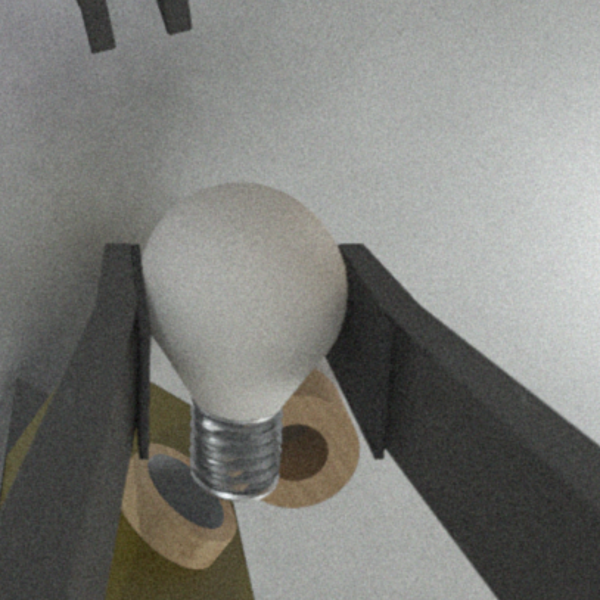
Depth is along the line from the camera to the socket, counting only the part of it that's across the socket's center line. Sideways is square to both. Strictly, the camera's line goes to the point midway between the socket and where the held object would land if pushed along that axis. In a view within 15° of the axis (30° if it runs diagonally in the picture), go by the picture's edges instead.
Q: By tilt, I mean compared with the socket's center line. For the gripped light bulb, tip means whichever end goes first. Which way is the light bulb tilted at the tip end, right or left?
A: Right

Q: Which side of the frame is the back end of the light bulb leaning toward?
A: Left

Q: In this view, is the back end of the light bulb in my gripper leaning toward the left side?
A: Yes

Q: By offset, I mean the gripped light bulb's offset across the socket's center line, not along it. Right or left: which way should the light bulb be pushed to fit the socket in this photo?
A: It should be pushed to the left.

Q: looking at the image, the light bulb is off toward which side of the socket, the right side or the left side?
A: the right side
